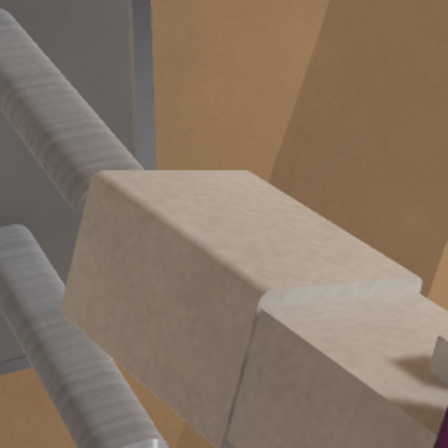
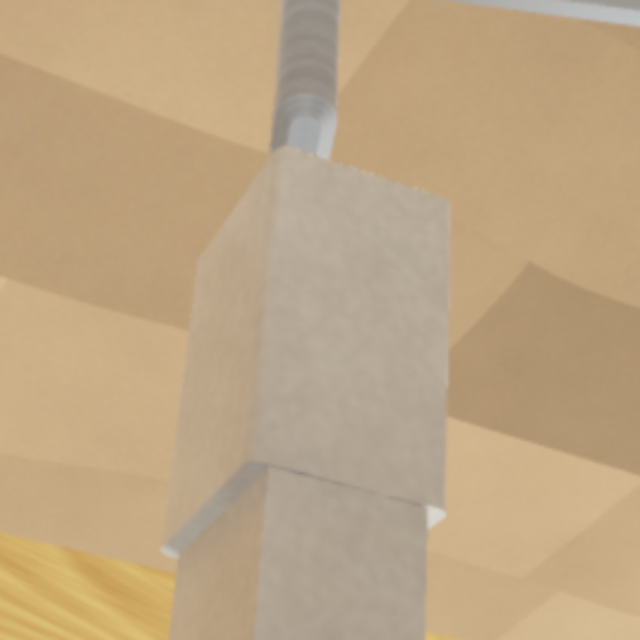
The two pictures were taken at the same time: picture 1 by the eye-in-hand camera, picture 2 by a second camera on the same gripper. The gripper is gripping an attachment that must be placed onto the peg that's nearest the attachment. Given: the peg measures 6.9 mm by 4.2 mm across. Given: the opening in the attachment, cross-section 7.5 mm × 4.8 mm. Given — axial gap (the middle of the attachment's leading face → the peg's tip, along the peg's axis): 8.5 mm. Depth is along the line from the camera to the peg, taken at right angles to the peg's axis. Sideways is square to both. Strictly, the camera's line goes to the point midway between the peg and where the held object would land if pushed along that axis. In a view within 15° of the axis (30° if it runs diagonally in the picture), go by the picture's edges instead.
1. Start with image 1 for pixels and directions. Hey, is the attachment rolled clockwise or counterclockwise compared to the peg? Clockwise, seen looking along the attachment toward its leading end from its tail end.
clockwise
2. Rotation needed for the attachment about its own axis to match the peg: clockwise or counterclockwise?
counterclockwise
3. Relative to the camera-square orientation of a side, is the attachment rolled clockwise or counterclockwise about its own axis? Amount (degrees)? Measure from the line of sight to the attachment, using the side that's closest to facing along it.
counterclockwise, 32°
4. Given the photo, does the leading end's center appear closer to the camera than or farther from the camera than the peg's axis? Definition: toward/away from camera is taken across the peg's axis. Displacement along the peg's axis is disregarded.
closer
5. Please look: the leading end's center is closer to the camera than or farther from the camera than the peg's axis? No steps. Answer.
closer
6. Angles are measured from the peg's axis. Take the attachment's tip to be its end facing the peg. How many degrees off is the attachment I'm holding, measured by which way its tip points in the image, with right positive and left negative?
-10°
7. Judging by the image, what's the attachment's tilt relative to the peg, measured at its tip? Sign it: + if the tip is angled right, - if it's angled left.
-10°
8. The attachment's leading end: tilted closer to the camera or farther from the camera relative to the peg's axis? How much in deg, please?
closer, 6°
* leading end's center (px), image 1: [159, 239]
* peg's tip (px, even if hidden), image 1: [123, 208]
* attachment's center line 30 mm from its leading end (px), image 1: [415, 426]
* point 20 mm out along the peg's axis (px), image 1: [217, 327]
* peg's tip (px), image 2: [302, 143]
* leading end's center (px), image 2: [319, 231]
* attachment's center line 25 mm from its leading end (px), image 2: [291, 602]
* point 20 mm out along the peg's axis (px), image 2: [291, 362]
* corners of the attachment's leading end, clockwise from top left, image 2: [280, 139], [455, 198], [352, 309], [194, 261]
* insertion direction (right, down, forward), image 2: [0.06, -0.72, 0.69]
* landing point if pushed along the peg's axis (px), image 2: [322, 145]
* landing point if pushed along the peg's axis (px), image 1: [122, 193]
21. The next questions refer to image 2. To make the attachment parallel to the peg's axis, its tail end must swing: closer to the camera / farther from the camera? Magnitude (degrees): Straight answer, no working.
closer, 11°
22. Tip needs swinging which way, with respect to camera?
Away from the camera.
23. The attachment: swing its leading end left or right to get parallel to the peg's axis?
left
